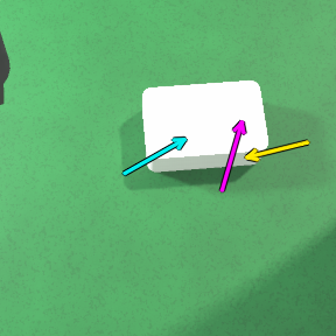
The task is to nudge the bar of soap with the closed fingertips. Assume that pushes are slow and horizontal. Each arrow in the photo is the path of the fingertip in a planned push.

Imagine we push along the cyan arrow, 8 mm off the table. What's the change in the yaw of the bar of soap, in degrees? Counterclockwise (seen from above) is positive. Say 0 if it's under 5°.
0
